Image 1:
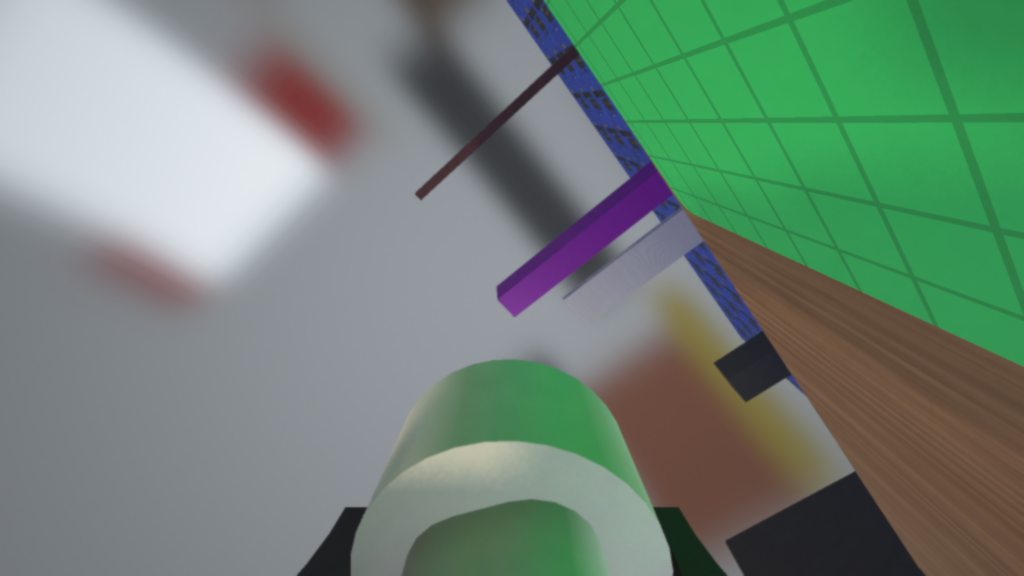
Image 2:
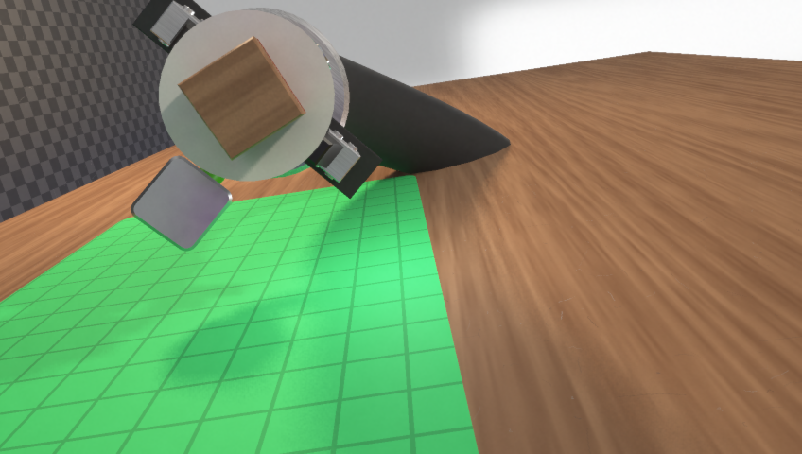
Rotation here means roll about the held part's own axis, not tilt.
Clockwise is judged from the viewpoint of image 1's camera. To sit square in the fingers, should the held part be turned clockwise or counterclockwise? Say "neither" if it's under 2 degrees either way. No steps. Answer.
Clockwise
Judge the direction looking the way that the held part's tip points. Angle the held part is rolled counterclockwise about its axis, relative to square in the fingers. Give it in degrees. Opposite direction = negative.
17.8
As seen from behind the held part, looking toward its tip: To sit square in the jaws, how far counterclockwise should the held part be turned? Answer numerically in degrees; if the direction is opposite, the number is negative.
-17.8
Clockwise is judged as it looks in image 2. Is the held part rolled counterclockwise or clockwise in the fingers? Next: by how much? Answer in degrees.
Clockwise, 17.8 degrees
